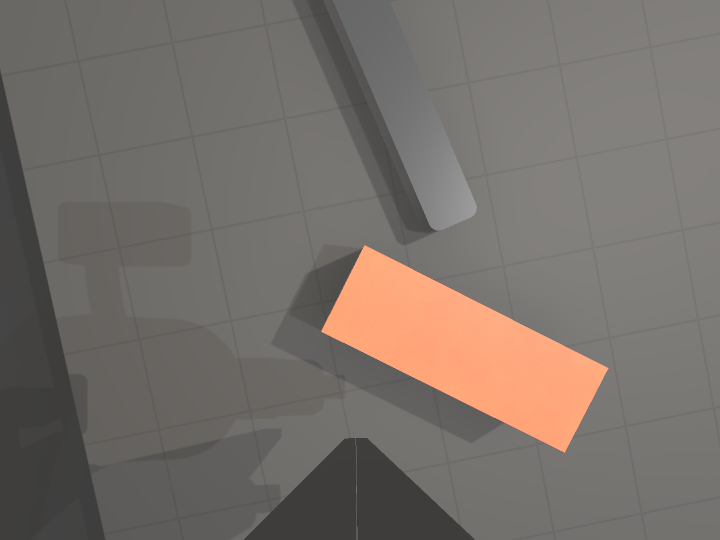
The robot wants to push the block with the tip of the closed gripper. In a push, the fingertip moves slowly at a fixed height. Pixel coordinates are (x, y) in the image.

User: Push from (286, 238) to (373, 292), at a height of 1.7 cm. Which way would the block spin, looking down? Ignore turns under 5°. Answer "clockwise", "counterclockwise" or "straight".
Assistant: straight
